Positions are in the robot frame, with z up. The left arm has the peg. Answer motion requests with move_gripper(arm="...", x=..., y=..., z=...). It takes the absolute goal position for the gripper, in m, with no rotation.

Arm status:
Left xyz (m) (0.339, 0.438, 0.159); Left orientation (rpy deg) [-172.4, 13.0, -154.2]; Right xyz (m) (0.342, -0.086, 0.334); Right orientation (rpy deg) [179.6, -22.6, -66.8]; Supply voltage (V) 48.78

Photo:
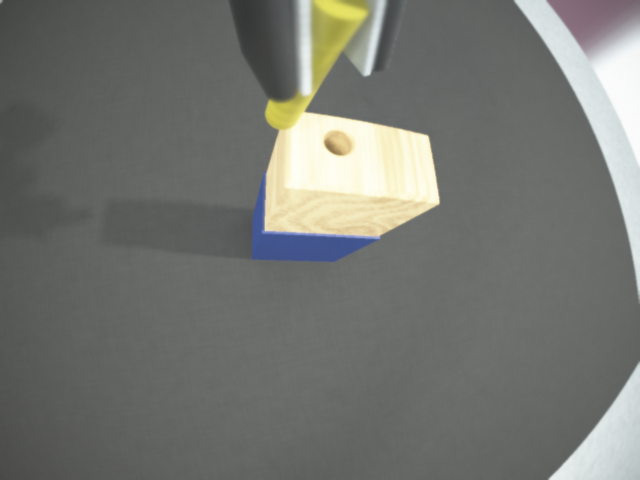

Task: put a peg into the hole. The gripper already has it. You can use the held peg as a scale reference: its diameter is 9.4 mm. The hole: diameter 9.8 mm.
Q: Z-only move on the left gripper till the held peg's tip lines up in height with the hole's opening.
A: move_gripper(arm="left", x=0.339, y=0.438, z=0.150)
